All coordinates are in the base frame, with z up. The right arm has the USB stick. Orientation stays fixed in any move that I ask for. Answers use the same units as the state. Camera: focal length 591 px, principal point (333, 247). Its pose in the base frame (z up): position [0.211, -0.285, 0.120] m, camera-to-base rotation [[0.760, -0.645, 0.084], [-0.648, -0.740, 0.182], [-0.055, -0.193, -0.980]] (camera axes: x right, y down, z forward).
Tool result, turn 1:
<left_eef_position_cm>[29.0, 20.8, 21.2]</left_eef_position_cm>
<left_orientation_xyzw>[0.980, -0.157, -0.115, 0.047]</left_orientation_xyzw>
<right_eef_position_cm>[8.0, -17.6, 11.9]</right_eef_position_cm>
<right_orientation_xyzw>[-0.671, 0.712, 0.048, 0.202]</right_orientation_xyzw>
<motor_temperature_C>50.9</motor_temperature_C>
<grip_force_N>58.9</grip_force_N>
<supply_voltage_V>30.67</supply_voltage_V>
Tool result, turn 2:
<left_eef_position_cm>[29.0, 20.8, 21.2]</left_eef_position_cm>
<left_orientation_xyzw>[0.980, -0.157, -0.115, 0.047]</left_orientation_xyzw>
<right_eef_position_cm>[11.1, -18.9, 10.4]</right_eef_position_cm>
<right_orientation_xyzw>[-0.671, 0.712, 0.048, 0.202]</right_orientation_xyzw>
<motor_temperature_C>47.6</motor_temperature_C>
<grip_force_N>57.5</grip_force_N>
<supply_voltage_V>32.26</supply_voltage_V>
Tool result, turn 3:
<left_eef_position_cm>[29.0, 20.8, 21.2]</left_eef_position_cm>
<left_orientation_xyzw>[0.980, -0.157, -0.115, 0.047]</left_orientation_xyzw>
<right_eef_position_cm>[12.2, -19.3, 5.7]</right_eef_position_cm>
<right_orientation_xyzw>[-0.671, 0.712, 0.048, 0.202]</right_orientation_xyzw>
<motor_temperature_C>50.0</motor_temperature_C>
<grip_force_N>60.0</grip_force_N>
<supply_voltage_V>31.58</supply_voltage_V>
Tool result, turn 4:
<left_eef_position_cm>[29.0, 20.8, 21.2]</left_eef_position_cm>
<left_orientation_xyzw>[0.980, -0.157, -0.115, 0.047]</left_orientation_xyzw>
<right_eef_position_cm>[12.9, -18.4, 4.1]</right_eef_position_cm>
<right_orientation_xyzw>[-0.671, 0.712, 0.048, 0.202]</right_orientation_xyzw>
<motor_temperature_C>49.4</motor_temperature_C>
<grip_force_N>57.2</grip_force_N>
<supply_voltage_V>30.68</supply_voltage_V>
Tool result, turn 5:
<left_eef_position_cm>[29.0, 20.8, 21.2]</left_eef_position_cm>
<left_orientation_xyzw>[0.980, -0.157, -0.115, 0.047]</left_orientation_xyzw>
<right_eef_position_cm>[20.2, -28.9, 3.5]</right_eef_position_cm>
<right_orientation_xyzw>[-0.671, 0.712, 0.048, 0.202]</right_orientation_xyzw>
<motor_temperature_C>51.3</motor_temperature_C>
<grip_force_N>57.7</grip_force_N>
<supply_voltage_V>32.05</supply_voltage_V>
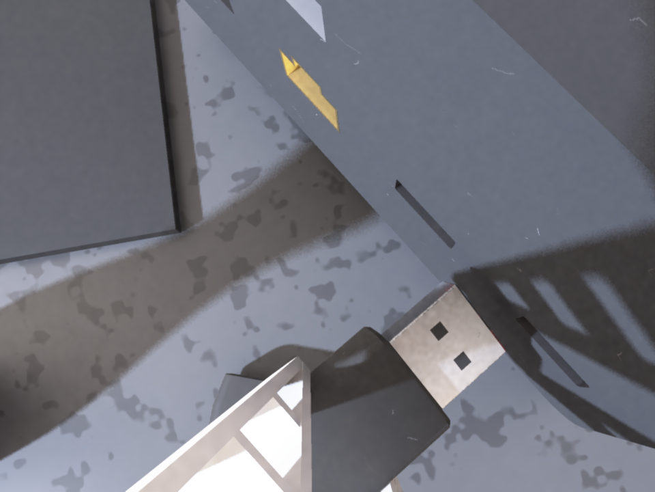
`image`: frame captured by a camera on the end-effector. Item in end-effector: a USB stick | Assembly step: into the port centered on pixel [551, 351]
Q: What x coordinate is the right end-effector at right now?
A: 20.2 cm

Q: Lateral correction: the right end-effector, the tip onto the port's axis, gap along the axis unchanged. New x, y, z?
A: [20.2, -30.0, 3.3]

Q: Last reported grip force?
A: 57.7 N

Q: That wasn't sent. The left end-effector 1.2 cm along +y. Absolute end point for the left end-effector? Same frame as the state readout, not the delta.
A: [29.0, 22.0, 21.2]
